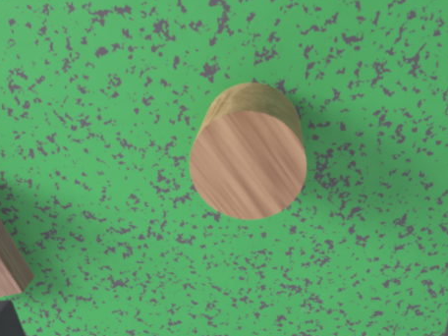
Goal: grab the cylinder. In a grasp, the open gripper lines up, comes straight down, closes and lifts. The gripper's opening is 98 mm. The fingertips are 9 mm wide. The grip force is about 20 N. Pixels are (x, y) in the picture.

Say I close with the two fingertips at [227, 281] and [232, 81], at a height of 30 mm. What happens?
It's held firmly, and lifts cleanly.
